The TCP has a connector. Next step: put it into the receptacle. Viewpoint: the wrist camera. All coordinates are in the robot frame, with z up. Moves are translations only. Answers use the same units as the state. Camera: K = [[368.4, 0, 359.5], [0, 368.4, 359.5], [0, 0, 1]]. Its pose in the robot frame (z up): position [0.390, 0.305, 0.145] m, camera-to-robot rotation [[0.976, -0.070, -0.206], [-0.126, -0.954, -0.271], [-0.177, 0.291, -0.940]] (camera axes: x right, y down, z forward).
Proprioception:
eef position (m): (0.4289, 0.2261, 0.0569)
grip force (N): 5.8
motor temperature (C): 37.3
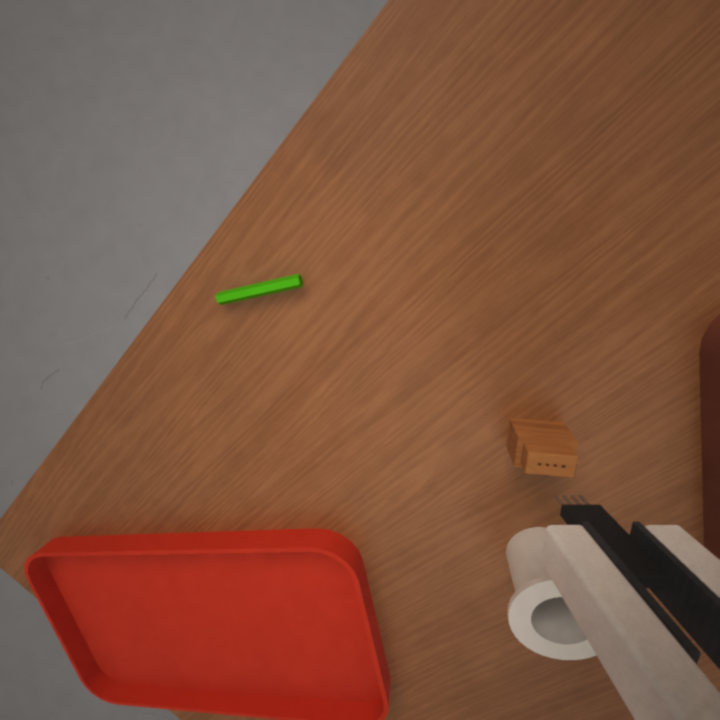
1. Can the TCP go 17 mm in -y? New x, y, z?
(0.4289, 0.2091, 0.0569)
